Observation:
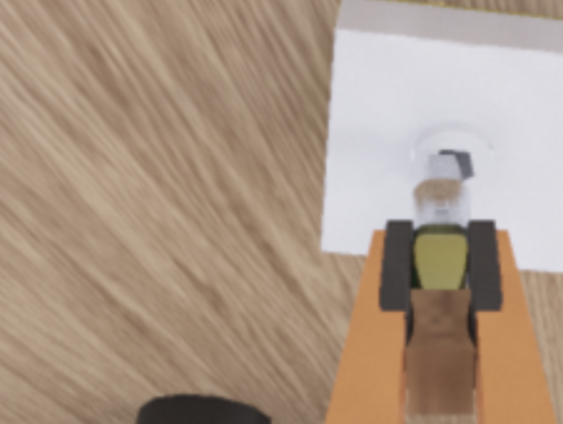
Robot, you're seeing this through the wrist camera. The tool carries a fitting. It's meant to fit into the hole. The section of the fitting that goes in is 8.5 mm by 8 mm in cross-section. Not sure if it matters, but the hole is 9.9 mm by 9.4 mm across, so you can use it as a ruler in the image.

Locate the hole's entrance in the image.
(452, 167)
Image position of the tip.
(441, 168)
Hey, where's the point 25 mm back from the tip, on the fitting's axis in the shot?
(441, 236)
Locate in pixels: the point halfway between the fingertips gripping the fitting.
(440, 252)
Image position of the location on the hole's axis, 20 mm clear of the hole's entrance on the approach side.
(455, 221)
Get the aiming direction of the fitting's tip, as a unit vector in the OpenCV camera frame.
[0.00, -0.51, 0.86]
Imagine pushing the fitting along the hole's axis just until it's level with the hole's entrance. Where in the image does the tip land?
(441, 162)
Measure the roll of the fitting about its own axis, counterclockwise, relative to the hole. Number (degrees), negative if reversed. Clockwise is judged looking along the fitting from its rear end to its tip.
7
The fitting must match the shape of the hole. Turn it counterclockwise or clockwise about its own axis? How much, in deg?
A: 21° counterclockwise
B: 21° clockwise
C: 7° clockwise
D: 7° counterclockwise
C
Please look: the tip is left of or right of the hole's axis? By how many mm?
left, 2 mm
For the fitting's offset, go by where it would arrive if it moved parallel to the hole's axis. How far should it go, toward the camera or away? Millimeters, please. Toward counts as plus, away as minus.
-1 mm
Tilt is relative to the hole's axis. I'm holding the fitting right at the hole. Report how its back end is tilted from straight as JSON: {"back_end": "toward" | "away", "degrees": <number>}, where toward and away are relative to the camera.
{"back_end": "toward", "degrees": 2}
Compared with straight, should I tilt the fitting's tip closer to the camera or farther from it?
Closer to the camera.
